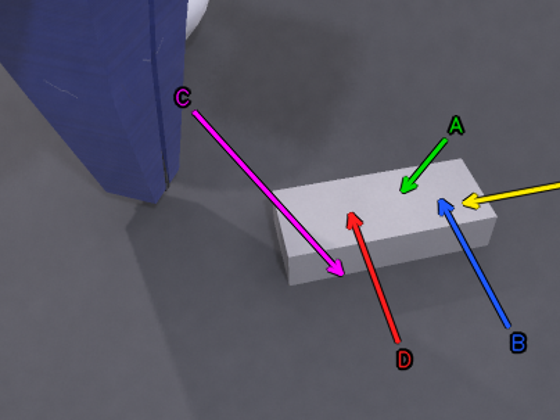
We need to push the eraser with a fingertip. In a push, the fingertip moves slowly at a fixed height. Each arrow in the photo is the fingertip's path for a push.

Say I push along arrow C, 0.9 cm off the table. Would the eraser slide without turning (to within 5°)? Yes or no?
No
